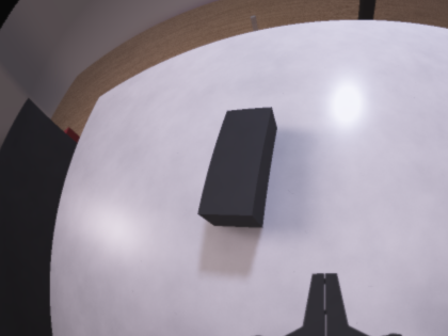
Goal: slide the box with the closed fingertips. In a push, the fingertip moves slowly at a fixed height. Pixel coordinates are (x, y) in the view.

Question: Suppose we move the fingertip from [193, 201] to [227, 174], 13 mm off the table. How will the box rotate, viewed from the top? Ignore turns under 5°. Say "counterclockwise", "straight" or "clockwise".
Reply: counterclockwise
